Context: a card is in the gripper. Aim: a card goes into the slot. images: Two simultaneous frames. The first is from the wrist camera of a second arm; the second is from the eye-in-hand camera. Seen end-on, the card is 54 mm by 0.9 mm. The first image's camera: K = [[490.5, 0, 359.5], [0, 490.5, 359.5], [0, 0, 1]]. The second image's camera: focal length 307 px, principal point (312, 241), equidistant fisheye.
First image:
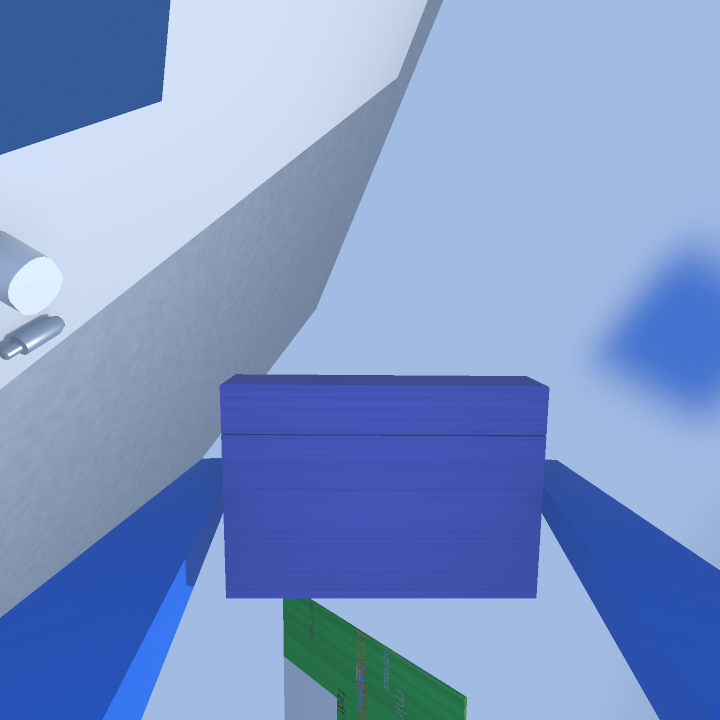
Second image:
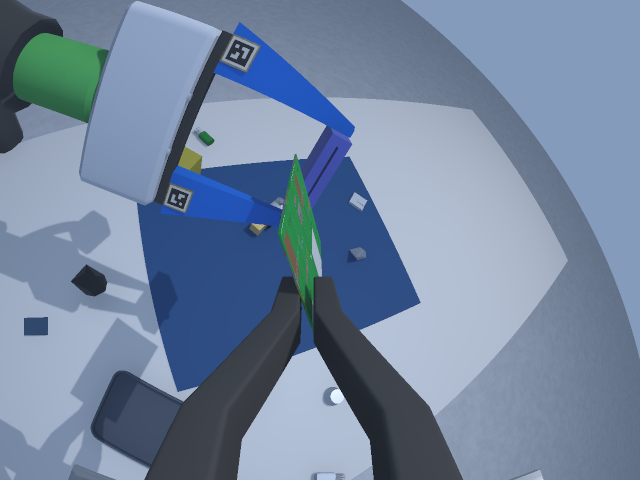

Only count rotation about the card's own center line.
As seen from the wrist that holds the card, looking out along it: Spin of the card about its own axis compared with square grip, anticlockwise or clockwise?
Anticlockwise

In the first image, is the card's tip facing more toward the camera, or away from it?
Toward
